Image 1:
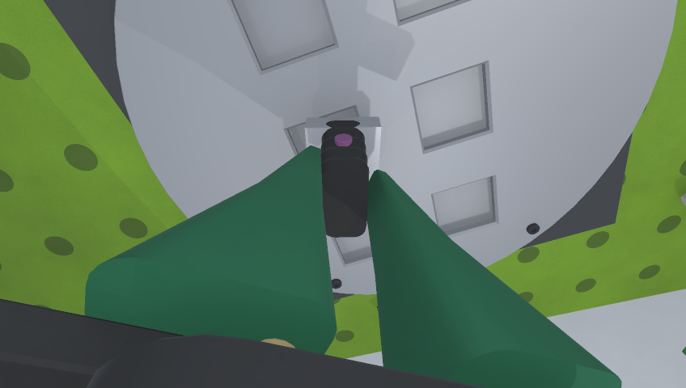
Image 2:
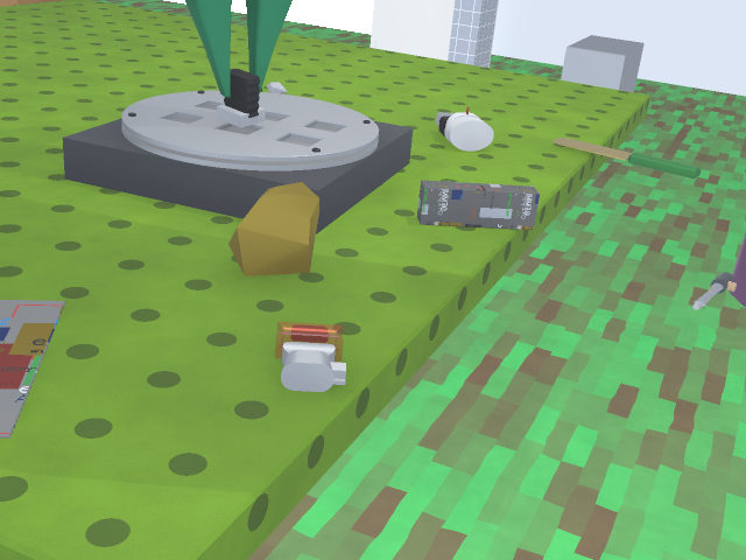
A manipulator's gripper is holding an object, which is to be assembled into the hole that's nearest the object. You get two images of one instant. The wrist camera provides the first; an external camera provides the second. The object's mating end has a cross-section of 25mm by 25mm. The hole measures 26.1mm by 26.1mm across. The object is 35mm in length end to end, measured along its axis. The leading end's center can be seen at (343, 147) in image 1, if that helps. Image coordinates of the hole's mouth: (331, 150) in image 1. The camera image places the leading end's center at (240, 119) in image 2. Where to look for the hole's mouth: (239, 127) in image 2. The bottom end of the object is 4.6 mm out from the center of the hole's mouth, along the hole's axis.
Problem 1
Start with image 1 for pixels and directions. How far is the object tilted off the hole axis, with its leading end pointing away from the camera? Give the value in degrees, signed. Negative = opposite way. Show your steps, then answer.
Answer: If it were straight, the object would be seen about 25° from end-on
It's seen about 29° from end-on
Its back end leans 29 - 25 = 4° farther from the camera, so its leading end points closer to the camera
Final answer: -4
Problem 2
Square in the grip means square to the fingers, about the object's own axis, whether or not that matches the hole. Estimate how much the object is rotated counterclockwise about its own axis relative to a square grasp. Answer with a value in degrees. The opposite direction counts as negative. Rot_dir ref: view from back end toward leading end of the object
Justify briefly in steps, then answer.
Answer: Across its leading end, its midline runs from (311, 147) to (375, 146)
Square in the fingers, that would run from (312, 136) to (371, 158)
So it's rolled about 24° counterclockwise
Final answer: +24
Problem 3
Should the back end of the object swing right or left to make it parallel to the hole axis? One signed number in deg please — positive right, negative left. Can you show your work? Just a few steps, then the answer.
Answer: Leading end at (343, 147)
30 mm back along its center line: (344, 196)
If it were straight, that would be at (351, 189)
The difference has a component of 8.1 px left
At about 3.36 px/mm, that's 8.1 / 3.36 = 2.4 mm
Its back end leans asin(2.4 / 30) = 5° that way, so its leading end points right
Final answer: +5
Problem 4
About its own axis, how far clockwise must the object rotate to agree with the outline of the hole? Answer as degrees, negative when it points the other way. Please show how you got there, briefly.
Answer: Across its leading end, its midline runs from (311, 147) to (375, 146)
Matched to the hole, that would run from (313, 155) to (374, 138)
So it's rolled about 17° clockwise
Final answer: -17
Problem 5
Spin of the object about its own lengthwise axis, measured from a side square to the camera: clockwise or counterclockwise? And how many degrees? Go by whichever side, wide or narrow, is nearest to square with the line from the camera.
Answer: clockwise, 1°
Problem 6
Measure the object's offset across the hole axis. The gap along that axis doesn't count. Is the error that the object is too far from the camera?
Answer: No
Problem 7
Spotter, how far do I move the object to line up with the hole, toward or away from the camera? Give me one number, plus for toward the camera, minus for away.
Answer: -2.5 mm
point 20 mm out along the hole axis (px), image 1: (334, 175)
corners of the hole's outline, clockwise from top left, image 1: (286, 130), (354, 108), (372, 168), (311, 187)
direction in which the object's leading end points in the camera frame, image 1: [0.00, -0.60, 0.80]
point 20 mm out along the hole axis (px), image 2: (240, 100)
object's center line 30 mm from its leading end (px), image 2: (242, 80)
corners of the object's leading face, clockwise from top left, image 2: (217, 118), (240, 112), (263, 121), (241, 128)
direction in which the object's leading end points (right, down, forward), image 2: [-0.10, 0.86, 0.50]
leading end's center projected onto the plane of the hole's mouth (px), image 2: (240, 125)
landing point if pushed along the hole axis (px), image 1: (342, 142)
